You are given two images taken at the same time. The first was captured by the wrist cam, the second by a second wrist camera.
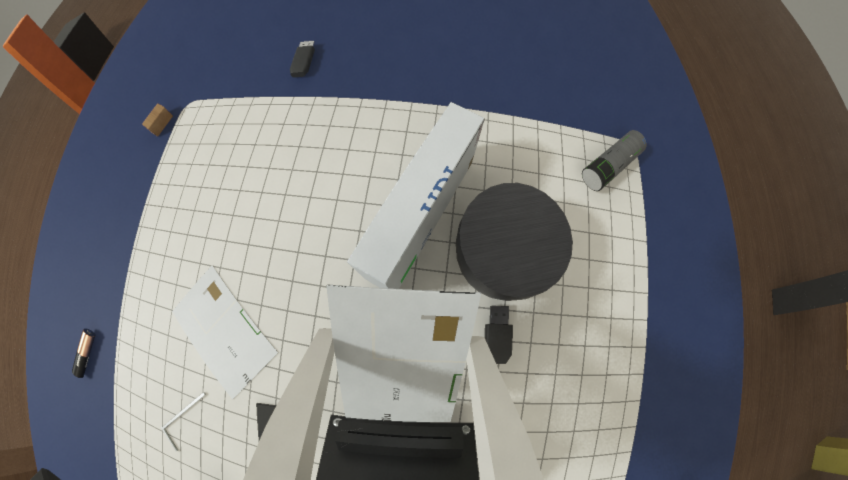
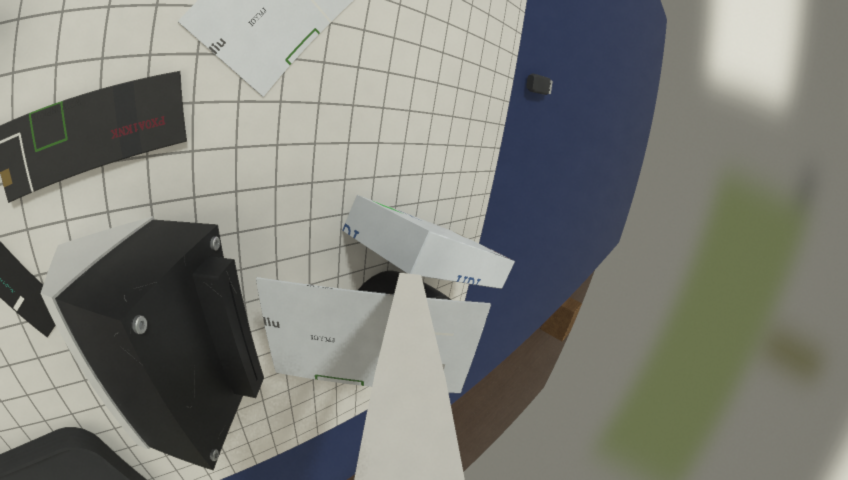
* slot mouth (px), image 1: (399, 436)
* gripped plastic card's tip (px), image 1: (397, 420)
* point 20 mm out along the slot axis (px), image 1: (398, 417)
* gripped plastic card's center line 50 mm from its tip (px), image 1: (400, 358)
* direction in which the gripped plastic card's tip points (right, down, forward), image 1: [-0.07, 0.87, 0.48]
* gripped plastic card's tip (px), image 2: (265, 330)
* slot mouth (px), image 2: (243, 337)
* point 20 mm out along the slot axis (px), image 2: (288, 344)
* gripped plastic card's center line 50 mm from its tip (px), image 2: (385, 347)
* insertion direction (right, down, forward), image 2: [-0.99, -0.08, -0.07]
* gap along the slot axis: 8.7 mm
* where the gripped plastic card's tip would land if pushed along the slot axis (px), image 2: (247, 327)
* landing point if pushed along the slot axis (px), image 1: (398, 428)

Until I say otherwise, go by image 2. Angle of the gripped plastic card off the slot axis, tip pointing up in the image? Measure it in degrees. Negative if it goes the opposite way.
2

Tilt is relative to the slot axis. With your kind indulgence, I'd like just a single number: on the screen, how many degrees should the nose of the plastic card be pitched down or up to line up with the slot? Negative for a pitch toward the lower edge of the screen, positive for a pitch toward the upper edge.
-2°

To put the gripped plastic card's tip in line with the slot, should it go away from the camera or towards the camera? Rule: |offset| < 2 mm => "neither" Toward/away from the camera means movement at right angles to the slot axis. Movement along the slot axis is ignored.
towards

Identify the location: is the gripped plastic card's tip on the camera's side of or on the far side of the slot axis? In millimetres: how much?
far side, 2.7 mm

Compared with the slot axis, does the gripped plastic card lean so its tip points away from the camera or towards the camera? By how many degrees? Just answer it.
towards, 1°

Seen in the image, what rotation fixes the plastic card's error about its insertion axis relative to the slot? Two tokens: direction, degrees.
clockwise 2

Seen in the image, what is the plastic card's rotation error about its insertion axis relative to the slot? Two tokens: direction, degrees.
anticlockwise 2

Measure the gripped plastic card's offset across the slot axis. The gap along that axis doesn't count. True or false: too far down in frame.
False

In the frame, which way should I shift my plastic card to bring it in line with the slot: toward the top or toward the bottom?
bottom

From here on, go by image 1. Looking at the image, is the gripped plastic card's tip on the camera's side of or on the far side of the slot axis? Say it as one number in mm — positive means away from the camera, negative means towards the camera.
4.9

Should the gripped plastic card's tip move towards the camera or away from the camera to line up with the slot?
towards
